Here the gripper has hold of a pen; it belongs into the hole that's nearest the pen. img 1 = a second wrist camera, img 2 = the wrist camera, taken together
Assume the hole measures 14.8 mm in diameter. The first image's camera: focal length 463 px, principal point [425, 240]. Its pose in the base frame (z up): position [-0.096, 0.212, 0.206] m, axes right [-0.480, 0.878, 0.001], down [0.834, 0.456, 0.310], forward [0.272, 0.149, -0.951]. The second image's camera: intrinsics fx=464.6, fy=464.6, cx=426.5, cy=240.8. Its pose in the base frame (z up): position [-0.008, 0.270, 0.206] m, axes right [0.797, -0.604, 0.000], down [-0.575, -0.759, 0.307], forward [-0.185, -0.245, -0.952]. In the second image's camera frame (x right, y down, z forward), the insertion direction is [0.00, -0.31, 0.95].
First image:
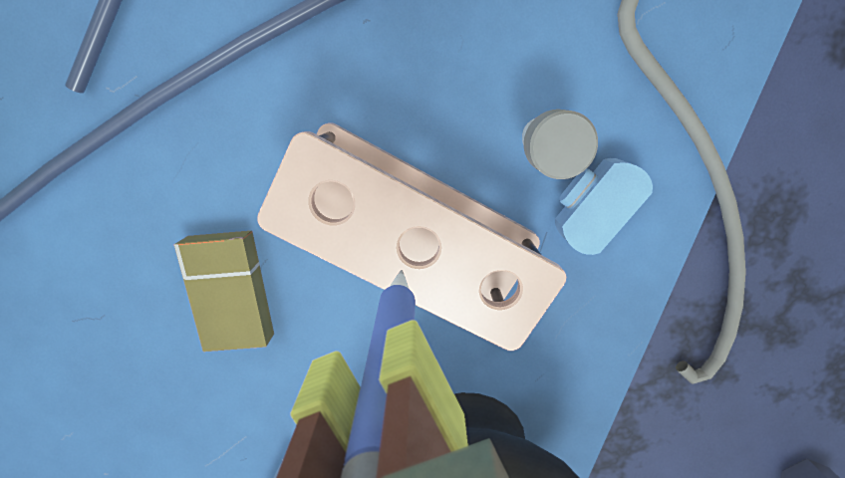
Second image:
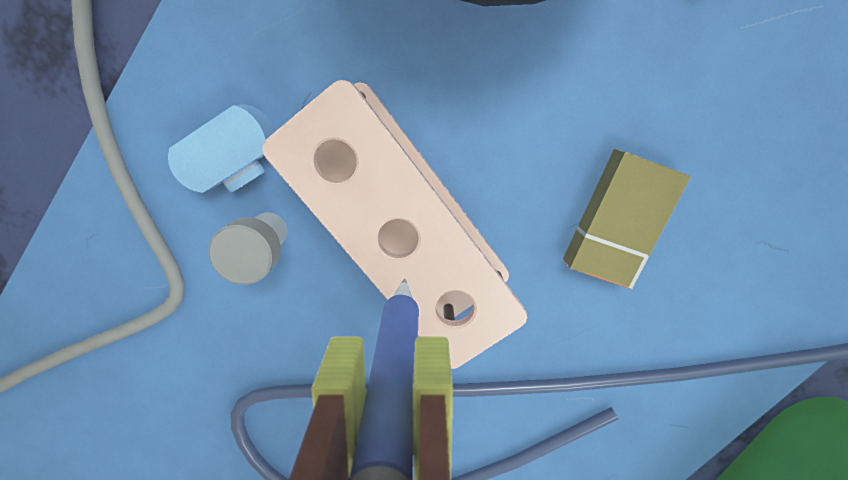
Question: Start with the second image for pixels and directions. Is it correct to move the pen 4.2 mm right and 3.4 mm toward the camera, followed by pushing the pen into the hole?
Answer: Not yet. That move goes the wrong way. Move the pen 4.2 mm left and 3.4 mm toward the camera. Then guide it straight in.
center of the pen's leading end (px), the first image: [401, 271]
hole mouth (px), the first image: [419, 247]
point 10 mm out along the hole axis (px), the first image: [418, 257]
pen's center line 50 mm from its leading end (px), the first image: [389, 364]
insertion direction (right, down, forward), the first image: [0.00, -0.31, 0.95]
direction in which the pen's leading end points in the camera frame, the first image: [0.00, -0.31, 0.95]
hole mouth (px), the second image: [397, 239]
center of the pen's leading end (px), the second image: [404, 279]
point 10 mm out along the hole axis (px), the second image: [396, 248]
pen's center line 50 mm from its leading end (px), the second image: [393, 375]
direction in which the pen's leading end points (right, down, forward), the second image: [0.00, -0.31, 0.95]
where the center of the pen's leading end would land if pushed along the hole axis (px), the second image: [408, 250]
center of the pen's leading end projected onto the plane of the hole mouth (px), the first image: [405, 242]
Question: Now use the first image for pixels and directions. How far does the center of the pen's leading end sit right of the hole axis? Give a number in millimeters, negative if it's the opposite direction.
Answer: -5.1
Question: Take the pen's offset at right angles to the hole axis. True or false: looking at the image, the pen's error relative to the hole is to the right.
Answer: False
